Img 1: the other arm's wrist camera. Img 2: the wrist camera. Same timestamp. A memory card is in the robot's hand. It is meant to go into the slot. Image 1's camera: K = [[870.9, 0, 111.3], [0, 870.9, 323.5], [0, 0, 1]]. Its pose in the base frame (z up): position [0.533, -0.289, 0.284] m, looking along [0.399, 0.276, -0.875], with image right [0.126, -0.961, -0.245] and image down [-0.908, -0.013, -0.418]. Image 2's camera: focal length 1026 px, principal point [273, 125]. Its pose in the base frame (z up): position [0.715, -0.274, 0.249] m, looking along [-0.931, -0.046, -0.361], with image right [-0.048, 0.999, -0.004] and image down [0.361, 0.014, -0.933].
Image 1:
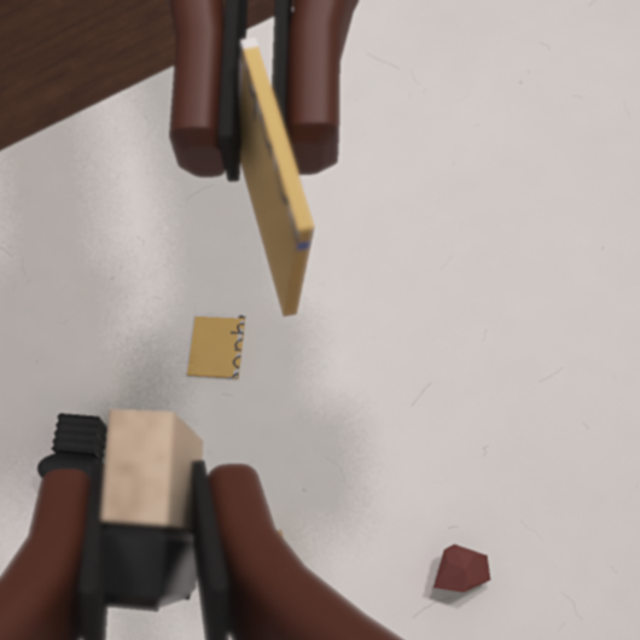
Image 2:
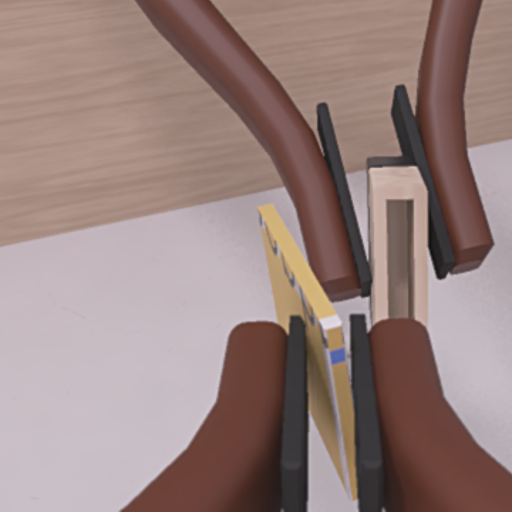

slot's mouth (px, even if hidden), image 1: [161, 426]
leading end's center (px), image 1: [297, 276]
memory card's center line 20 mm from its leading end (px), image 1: [263, 158]
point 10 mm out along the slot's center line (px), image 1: [165, 358]
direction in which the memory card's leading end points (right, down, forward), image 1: [0.16, 0.88, -0.45]
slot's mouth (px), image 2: [401, 279]
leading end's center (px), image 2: [277, 280]
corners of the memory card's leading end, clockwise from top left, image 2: [256, 206], [271, 202], [296, 350], [282, 354]
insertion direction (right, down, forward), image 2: [0.04, -0.19, 0.98]
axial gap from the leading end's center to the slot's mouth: 20.1 mm
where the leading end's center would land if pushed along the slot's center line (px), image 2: [282, 238]
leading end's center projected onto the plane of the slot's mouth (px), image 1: [294, 425]

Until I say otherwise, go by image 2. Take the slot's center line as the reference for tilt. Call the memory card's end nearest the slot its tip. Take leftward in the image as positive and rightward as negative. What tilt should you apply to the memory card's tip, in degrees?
-15.2°

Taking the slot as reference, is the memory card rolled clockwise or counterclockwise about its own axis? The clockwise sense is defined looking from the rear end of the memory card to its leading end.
counterclockwise

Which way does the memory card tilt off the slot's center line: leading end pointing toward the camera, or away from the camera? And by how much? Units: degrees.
10.8° toward

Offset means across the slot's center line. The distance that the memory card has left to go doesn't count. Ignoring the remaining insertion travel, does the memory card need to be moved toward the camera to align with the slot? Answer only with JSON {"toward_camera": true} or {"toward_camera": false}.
{"toward_camera": false}

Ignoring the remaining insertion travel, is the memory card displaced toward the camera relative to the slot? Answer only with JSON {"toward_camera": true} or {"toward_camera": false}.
{"toward_camera": true}

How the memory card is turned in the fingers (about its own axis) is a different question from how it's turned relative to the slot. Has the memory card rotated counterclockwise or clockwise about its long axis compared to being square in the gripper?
counterclockwise

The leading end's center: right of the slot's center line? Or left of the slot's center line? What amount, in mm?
18.4 mm left

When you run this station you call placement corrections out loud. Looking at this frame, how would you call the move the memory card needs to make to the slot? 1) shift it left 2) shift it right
2

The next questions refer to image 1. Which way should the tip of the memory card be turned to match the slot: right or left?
Left

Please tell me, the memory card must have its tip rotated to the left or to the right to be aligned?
To the left.
